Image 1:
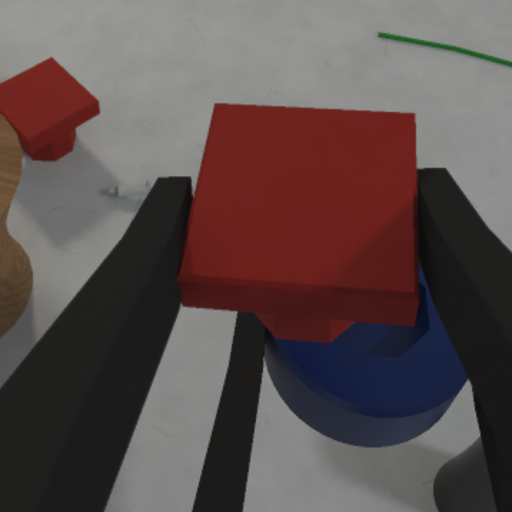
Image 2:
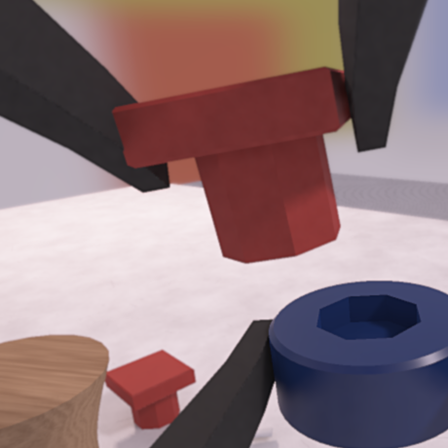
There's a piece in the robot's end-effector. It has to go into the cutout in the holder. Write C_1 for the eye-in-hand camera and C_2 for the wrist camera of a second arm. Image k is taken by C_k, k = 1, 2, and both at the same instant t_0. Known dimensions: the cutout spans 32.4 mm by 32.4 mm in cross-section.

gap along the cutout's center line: 29.3 mm
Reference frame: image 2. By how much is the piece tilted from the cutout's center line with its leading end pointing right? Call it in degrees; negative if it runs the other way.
+7
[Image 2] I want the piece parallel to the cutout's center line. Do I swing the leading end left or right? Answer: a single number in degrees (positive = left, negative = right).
+7
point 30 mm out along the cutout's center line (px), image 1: (392, 251)
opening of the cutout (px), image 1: (373, 303)
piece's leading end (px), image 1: (307, 282)
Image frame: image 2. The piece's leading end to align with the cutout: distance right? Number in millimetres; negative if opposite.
+23.5
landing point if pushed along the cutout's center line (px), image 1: (297, 332)
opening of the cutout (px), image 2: (368, 315)
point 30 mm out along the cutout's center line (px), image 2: (363, 224)
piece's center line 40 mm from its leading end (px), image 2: (248, 93)
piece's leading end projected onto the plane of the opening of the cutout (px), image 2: (293, 334)
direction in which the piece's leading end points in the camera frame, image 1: [0.06, 0.67, 0.74]
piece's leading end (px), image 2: (283, 241)
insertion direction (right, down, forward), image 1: [-0.06, 0.67, 0.74]
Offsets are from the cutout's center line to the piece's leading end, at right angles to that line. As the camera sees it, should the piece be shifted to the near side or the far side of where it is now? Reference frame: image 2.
the far side
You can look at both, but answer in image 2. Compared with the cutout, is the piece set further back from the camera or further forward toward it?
Further forward
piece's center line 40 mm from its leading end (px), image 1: (305, 191)
